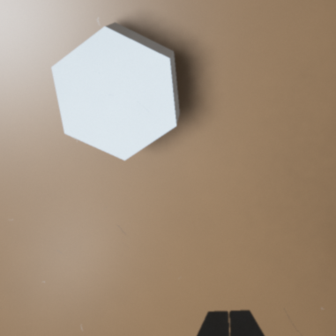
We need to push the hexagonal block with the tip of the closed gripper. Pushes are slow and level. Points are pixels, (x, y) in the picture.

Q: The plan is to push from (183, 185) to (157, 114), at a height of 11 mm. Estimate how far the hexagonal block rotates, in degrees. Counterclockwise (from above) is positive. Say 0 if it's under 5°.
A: 10
